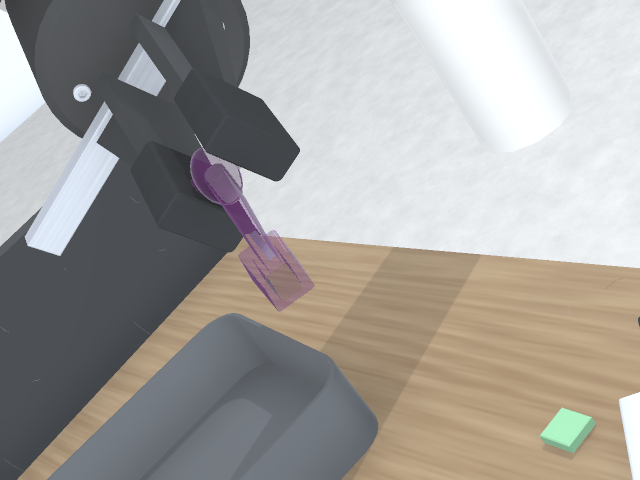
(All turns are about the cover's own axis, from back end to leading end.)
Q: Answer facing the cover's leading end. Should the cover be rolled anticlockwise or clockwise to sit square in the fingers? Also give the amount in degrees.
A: 26 degrees anticlockwise
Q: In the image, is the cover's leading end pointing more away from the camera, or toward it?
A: Toward
